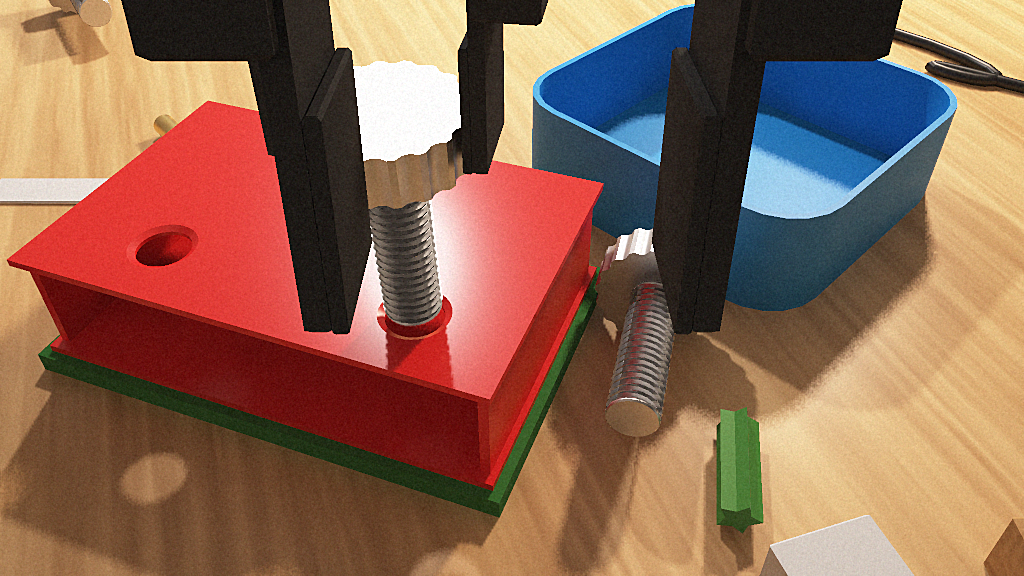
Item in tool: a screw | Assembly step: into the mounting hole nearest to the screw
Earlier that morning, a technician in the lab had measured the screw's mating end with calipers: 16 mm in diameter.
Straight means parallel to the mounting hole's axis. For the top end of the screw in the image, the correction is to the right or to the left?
right

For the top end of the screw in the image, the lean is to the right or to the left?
left

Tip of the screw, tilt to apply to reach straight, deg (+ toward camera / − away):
3.6°

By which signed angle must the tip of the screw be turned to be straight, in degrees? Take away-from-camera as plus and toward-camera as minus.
-3.6°

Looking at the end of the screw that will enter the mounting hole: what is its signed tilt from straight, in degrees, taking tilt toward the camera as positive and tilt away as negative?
-3.6°
